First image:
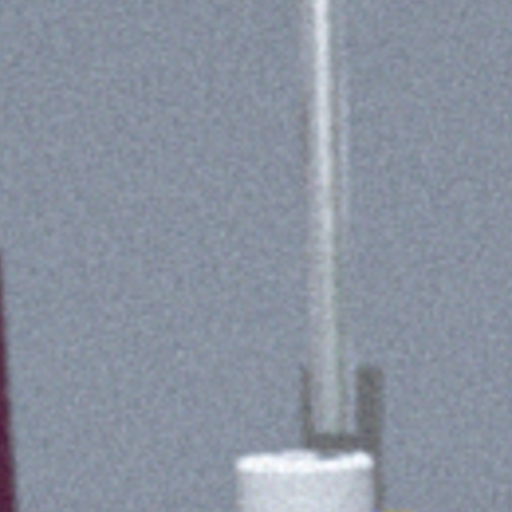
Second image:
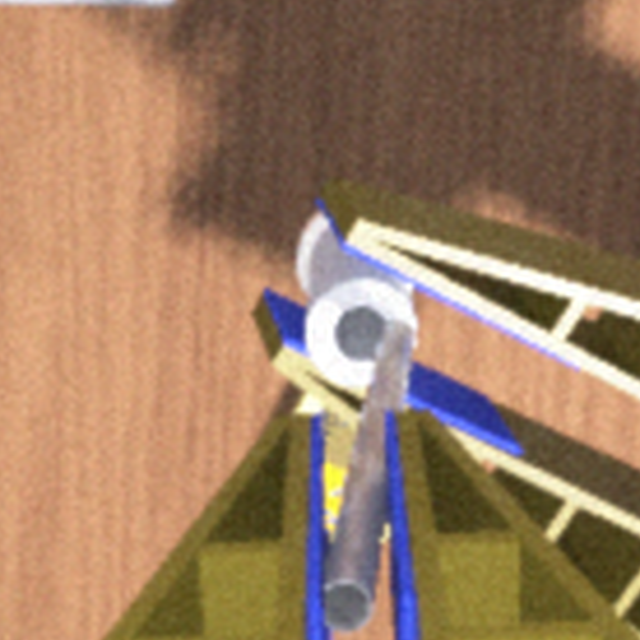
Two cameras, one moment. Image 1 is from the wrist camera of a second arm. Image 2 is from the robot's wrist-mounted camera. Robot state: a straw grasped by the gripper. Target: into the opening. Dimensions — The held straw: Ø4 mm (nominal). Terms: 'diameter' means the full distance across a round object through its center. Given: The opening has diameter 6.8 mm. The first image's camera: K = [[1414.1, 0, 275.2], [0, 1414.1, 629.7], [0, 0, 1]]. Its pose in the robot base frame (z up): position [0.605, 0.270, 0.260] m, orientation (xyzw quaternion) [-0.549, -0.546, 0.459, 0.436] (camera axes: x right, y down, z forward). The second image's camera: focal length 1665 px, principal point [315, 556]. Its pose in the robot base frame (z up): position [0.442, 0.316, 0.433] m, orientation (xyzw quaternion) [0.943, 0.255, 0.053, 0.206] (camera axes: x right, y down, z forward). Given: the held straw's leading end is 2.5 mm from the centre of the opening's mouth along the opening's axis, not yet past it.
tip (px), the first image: [333, 434]
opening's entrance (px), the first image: [304, 459]
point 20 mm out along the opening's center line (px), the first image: [297, 236]
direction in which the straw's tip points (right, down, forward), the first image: [0.03, 0.99, 0.10]
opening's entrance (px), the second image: [360, 334]
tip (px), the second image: [396, 335]
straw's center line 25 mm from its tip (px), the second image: [384, 398]
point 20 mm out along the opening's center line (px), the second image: [364, 392]
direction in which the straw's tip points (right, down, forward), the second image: [0.09, -0.37, 0.92]
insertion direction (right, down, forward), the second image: [0.01, -0.42, 0.91]
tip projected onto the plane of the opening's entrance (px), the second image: [396, 328]
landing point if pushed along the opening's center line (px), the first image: [334, 461]
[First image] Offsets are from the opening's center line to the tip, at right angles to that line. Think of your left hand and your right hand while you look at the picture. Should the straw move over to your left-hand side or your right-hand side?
It should move over to the left-hand side.
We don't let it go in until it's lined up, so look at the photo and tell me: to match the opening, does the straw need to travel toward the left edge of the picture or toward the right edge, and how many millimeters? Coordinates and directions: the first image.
Toward the left edge, 2.7 mm
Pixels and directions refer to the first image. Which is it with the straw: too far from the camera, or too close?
Too close to the camera, 3.1 mm.
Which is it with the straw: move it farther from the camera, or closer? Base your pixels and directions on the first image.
Move it farther from the camera, 3.1 mm.
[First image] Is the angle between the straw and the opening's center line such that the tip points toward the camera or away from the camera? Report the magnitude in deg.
5.7° toward
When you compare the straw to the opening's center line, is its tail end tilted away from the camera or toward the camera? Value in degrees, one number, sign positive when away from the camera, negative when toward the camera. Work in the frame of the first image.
+5.7
